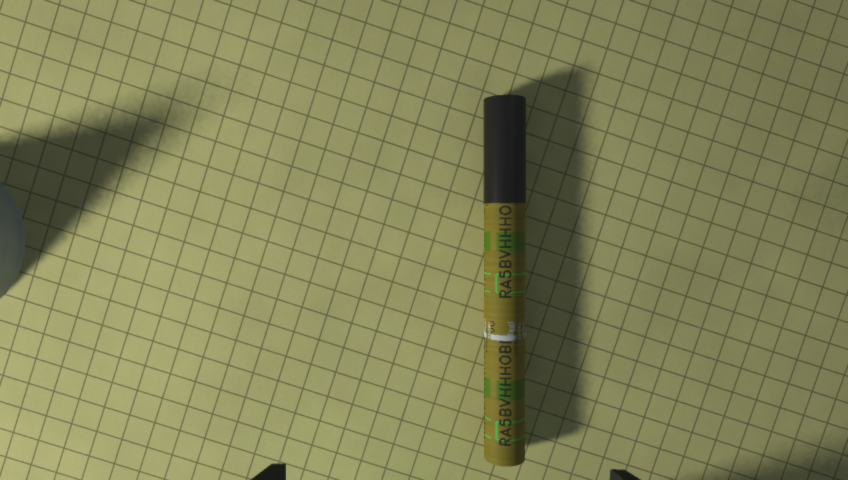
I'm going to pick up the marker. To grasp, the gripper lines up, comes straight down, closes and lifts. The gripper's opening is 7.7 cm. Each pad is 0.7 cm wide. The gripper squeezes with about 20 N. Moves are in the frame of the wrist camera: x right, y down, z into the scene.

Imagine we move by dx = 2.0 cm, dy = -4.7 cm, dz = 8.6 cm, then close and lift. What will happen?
It's held firmly, and lifts cleanly.

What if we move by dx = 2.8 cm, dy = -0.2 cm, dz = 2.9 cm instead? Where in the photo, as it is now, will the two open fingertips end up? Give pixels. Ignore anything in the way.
(406, 425) and (670, 430)

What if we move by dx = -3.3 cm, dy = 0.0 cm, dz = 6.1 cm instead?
(233, 400) and (455, 404)

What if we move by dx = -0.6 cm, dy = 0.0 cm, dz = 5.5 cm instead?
(308, 406) and (537, 411)

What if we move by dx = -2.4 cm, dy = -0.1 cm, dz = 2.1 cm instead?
(219, 439) and (498, 445)

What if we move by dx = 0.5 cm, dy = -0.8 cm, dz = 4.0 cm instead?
(335, 395) and (583, 400)

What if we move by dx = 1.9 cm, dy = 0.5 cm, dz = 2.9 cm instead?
(377, 451) and (642, 455)
